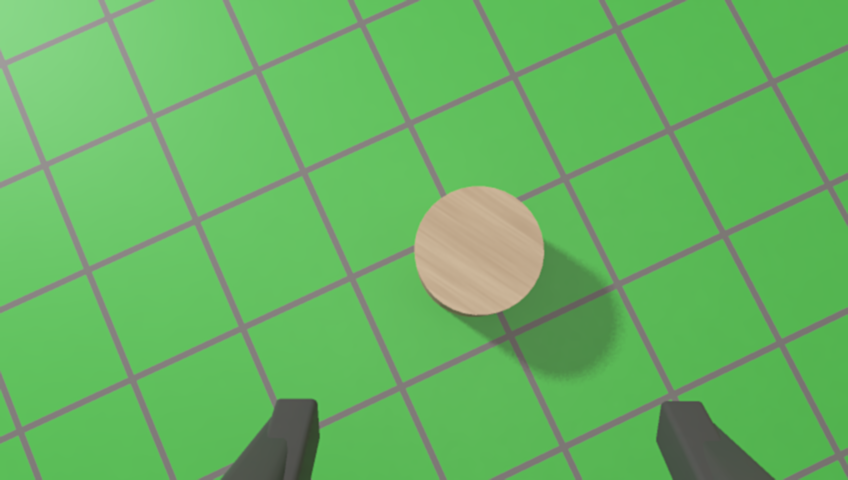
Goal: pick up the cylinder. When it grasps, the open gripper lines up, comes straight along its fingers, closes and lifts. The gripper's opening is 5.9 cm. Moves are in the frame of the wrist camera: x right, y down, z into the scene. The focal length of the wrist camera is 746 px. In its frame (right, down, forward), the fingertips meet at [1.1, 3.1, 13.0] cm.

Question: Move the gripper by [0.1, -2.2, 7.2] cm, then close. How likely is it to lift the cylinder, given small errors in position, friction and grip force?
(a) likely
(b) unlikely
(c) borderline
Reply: c
